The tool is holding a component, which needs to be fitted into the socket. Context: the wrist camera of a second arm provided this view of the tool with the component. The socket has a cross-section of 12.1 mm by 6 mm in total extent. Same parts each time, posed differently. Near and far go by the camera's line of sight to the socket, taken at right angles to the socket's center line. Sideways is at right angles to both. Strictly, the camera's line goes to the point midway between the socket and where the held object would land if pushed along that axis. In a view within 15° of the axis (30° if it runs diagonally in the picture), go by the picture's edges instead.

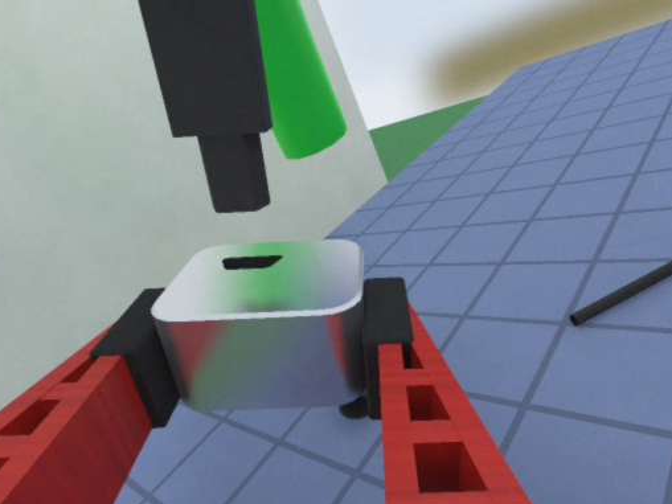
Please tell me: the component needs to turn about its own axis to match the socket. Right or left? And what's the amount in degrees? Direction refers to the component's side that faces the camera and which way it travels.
0°

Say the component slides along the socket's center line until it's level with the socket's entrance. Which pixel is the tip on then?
(250, 262)

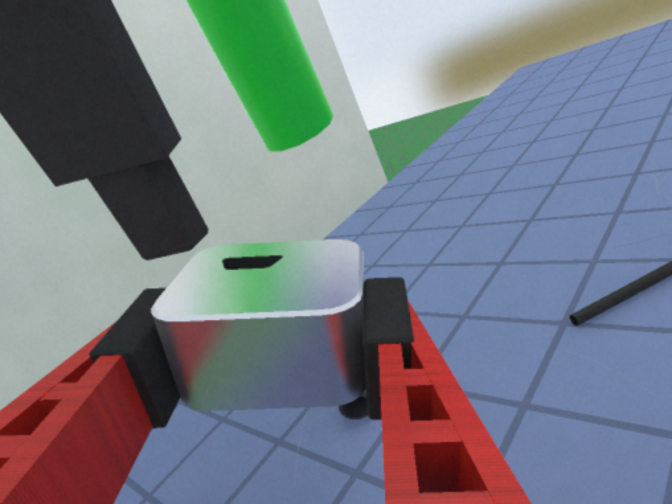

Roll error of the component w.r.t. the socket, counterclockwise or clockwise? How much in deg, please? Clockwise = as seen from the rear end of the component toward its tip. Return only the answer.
0°

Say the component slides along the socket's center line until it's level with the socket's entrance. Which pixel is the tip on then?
(191, 313)

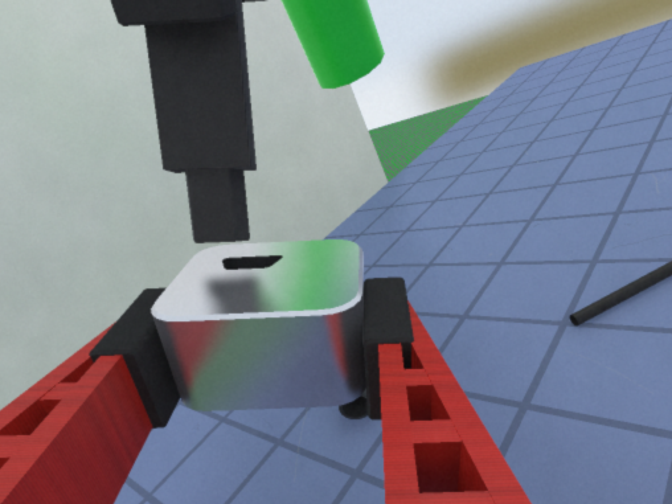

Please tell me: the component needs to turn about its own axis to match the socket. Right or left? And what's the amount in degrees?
4° left

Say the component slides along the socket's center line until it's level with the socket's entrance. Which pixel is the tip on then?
(224, 263)

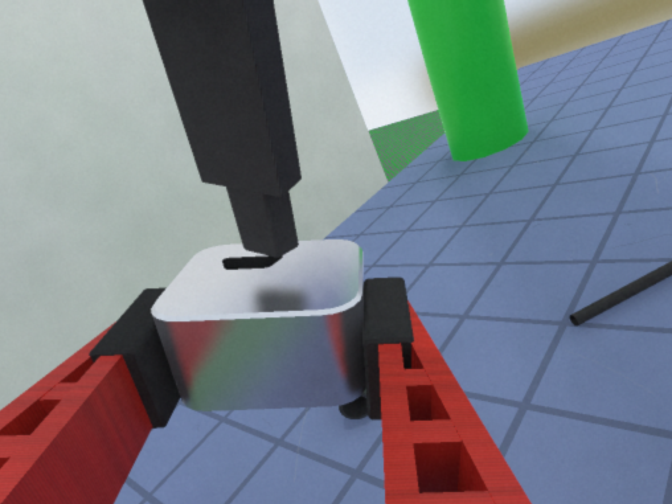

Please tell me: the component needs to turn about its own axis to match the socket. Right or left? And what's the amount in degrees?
24° right

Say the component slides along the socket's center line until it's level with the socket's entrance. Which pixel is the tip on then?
(271, 269)

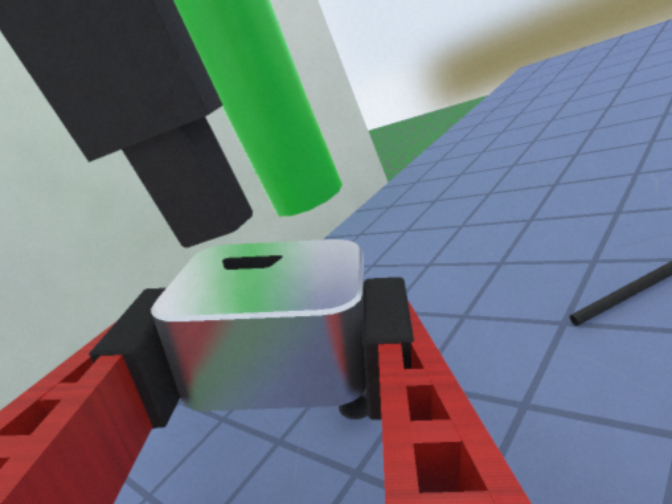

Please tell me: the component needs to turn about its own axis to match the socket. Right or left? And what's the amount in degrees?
0°

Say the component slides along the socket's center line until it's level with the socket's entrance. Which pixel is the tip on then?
(236, 328)

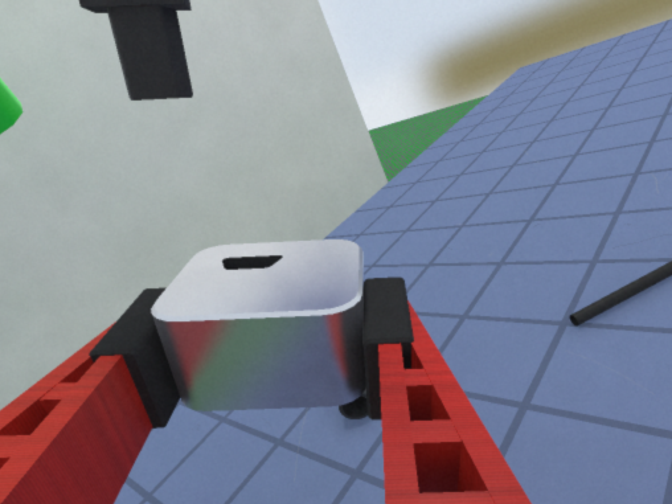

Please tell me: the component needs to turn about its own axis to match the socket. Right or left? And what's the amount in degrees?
9° left

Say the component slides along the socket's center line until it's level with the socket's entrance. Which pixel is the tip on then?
(199, 253)

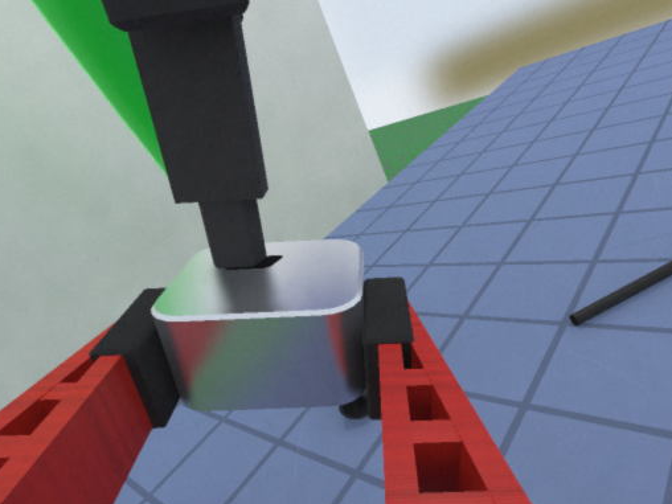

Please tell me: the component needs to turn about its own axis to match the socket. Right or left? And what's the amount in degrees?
1° left

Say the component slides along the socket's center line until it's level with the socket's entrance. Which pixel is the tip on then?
(237, 263)

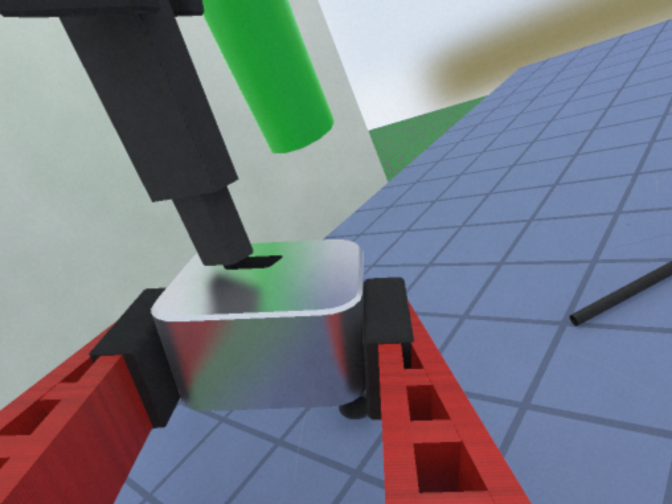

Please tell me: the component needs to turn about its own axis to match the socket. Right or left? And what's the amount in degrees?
24° right

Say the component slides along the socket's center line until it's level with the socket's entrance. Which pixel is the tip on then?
(228, 271)
